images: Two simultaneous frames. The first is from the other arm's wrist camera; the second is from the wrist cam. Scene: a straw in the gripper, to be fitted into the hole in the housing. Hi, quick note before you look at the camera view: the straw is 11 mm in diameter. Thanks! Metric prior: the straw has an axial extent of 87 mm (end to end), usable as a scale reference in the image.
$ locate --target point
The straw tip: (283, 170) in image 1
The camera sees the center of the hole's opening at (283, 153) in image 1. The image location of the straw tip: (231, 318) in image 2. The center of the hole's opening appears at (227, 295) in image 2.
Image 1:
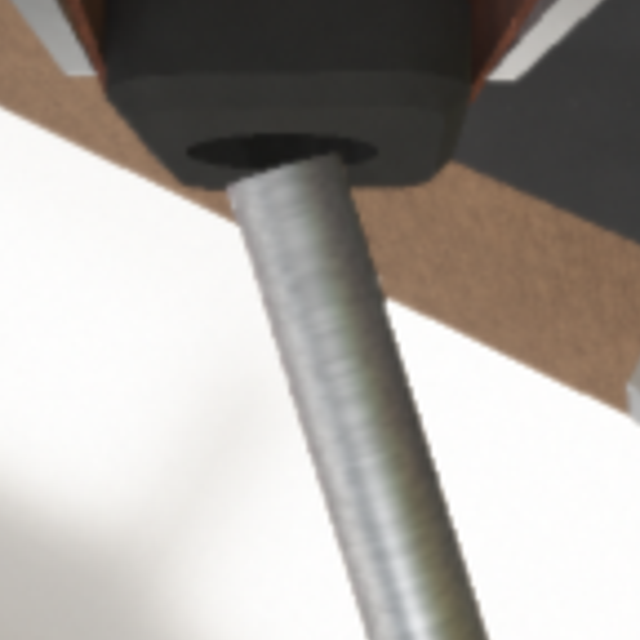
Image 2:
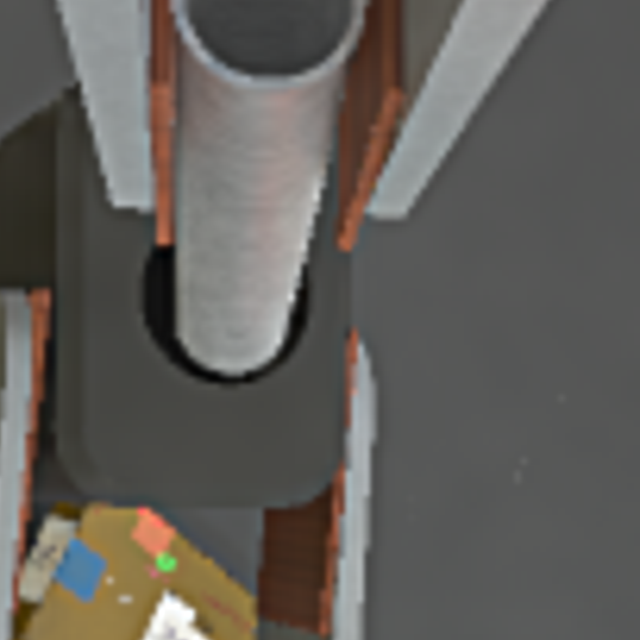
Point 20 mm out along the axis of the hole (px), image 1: (284, 367)
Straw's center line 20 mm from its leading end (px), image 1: (347, 378)
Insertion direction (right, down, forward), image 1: [-0.02, -0.99, 0.16]
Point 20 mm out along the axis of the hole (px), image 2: (293, 278)
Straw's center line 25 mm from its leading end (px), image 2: (238, 259)
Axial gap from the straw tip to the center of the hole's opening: 2.1 mm
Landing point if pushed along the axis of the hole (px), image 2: (225, 320)
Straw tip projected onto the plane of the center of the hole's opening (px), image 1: (282, 148)
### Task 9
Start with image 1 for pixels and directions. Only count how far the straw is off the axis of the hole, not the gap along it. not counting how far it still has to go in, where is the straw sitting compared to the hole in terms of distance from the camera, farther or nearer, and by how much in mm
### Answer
nearer, 2.5 mm
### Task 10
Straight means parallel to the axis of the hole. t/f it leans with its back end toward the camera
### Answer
false
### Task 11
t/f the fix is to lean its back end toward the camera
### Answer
true
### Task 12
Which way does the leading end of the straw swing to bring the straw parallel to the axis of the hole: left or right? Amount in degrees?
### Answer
Right, 17 degrees
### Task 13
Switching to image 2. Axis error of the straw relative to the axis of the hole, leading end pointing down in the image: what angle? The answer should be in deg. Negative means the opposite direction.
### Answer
12
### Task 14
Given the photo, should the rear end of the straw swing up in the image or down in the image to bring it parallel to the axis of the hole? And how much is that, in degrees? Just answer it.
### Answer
Down, 12 degrees
